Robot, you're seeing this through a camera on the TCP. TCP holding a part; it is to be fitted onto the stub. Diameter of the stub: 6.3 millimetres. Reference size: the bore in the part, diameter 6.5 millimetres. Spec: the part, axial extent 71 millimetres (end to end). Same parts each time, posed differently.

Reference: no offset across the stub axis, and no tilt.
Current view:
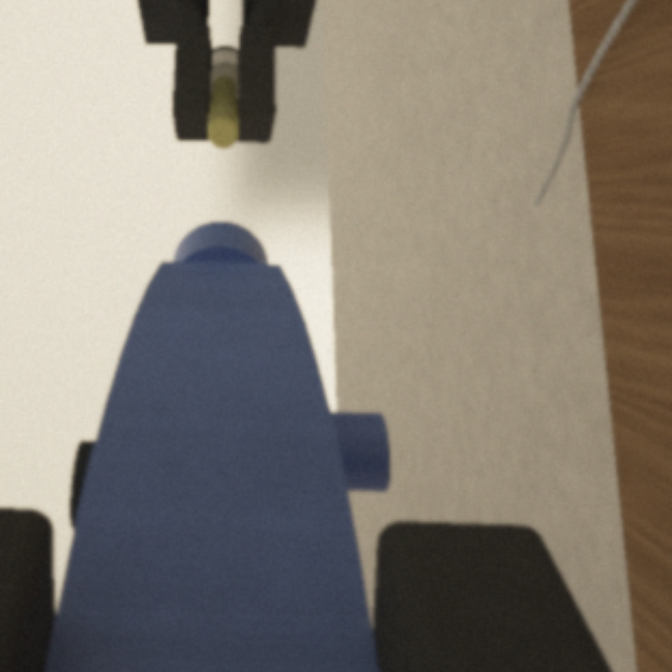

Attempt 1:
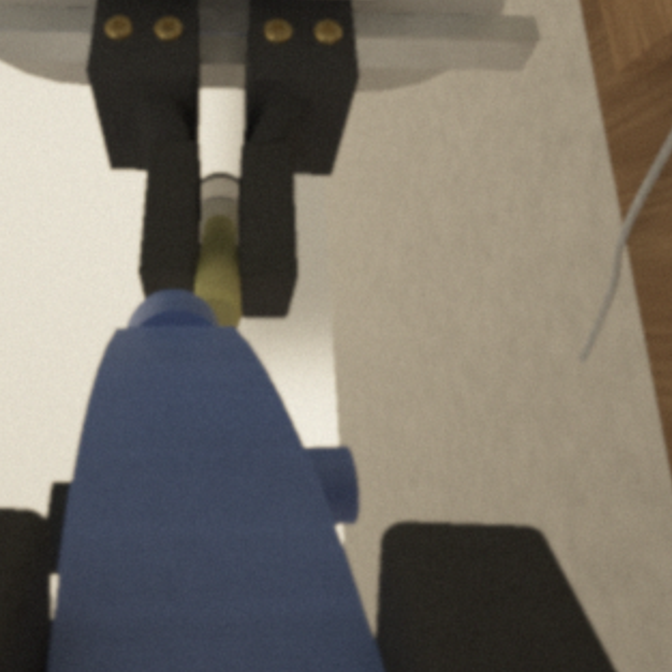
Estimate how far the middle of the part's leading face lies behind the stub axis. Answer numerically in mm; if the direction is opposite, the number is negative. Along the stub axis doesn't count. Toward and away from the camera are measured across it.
1.9

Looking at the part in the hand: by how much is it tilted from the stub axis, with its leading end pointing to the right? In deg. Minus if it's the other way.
-6

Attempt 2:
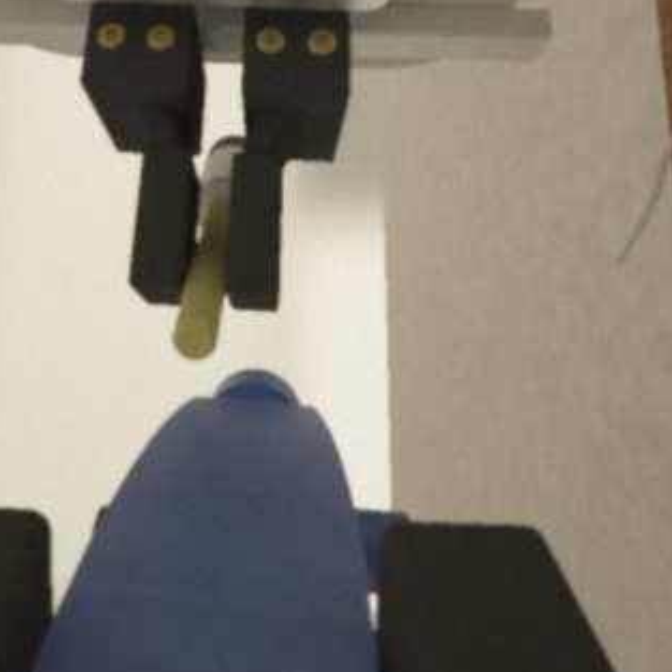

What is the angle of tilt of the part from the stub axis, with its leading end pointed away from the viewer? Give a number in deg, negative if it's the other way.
19

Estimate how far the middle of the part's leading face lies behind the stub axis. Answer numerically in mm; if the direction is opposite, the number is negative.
2.7

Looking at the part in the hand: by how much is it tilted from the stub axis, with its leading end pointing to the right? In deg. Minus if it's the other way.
3

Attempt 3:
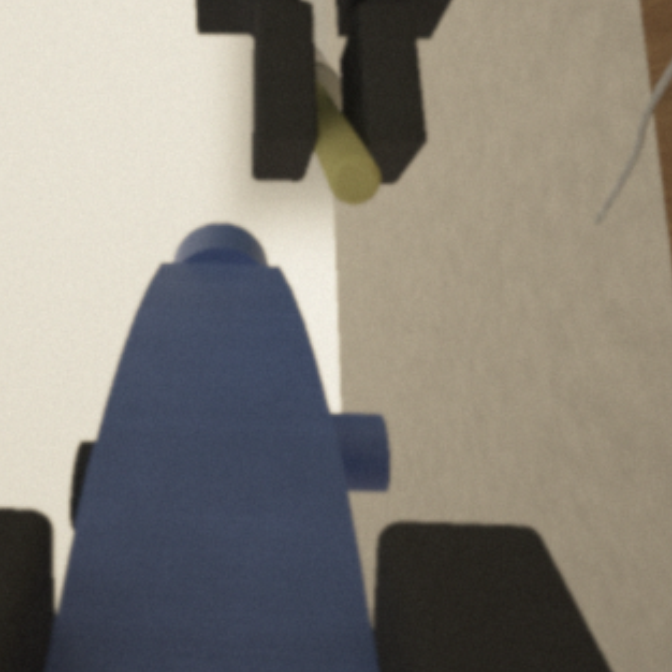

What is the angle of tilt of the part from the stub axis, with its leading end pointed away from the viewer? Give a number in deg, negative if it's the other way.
0

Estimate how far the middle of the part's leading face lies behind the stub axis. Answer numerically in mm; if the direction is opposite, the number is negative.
6.9

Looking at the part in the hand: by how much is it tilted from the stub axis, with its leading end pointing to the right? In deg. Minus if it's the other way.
0

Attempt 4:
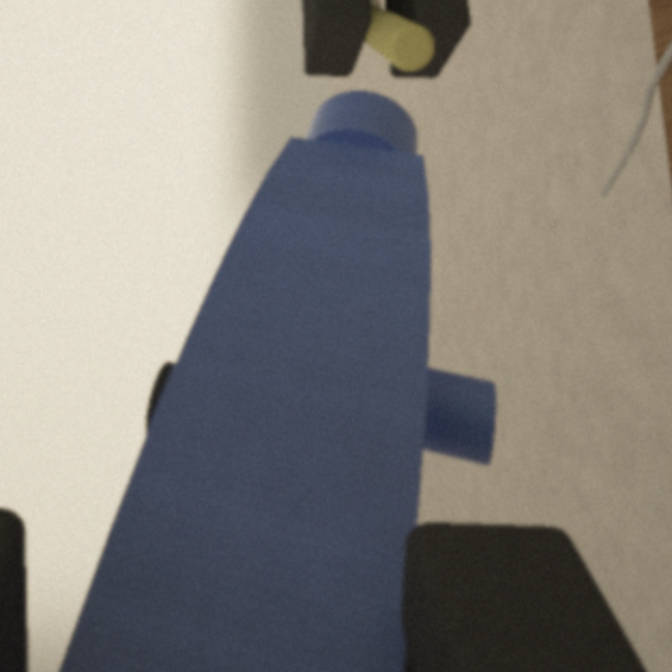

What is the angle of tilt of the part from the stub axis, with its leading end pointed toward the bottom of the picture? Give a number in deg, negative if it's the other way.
-19

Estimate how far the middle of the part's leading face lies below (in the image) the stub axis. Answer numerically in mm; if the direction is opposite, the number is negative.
7.0

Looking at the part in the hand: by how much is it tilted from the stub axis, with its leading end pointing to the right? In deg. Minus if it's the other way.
16

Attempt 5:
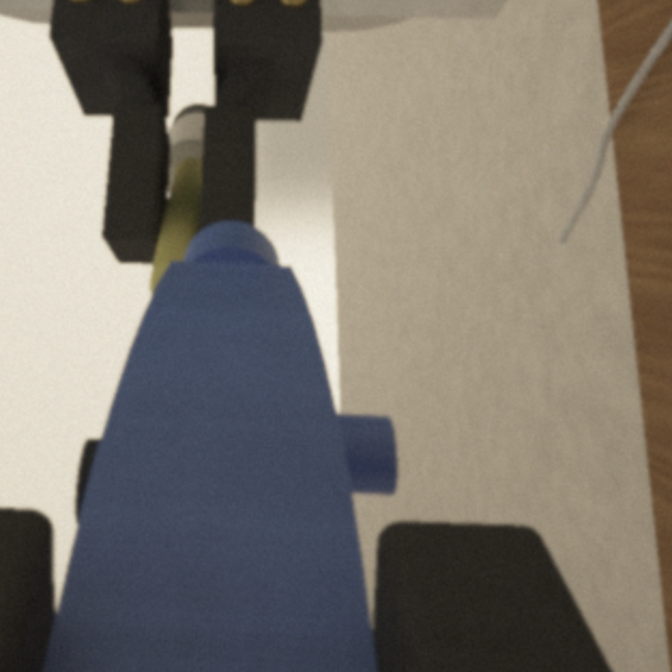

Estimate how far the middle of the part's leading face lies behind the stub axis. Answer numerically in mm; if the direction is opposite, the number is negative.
-7.2

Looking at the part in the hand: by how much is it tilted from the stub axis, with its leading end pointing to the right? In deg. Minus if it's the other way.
1
